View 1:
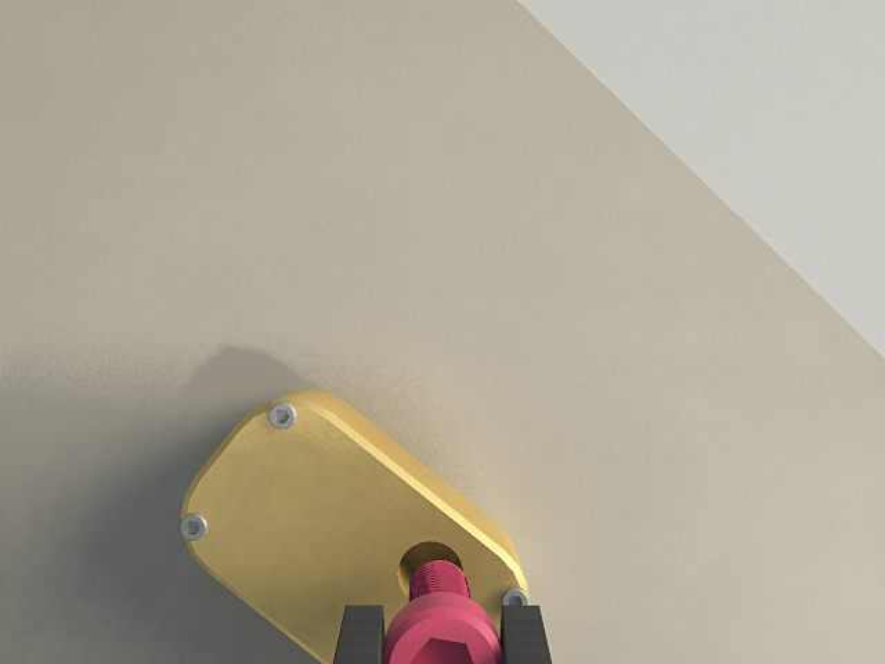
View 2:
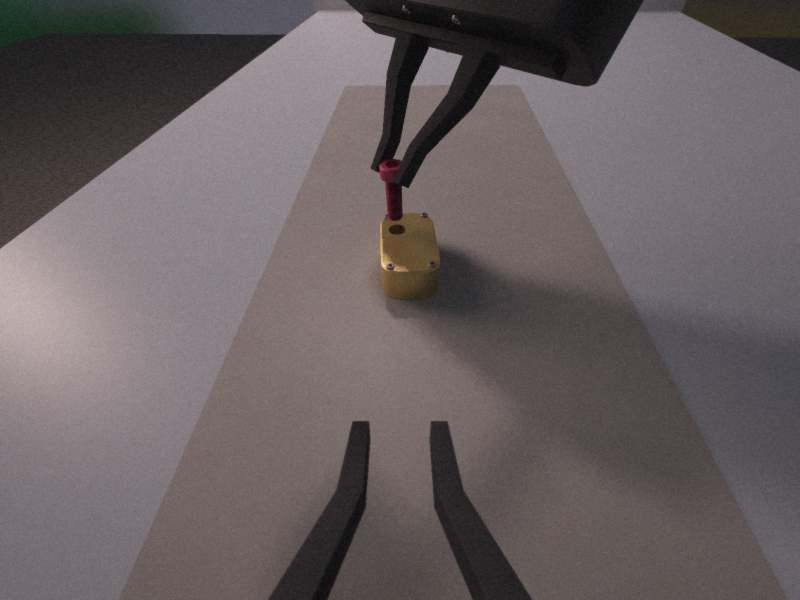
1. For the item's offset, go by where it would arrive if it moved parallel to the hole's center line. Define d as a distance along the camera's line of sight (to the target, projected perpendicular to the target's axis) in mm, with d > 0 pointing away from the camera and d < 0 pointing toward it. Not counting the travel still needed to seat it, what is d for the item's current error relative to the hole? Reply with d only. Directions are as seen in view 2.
1.1
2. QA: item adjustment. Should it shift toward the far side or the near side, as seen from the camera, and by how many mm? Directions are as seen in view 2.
Near side, 1.1 mm
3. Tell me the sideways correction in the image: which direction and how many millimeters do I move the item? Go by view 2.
Right, 1.0 mm
